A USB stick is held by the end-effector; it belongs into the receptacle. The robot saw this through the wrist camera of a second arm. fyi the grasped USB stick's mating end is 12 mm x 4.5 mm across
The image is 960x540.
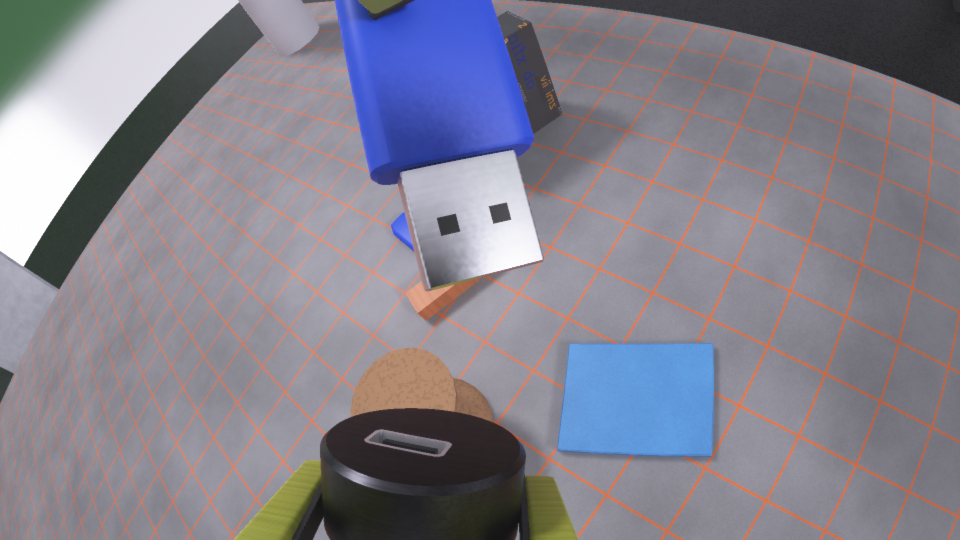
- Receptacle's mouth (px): (408, 442)
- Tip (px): (484, 277)
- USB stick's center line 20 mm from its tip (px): (436, 94)
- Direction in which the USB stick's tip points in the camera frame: [0.25, 0.97, -0.01]
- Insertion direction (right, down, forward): [-0.07, 1.00, 0.05]
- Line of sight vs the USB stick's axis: 90°
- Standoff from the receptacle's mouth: 0.0302 m
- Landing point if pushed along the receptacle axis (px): (466, 536)
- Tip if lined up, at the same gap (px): (415, 261)

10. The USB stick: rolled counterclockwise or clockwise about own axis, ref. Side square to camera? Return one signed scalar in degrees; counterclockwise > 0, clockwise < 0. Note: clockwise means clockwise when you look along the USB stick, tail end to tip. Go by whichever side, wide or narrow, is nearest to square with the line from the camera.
14

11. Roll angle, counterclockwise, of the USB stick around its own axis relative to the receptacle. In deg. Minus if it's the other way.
27

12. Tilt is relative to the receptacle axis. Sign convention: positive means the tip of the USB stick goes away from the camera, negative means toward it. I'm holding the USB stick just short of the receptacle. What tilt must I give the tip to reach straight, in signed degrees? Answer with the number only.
5

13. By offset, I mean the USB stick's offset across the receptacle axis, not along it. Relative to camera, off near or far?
Near

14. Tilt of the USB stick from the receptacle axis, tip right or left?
Right

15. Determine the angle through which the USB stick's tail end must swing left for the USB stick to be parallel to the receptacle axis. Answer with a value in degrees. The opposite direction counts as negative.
-18
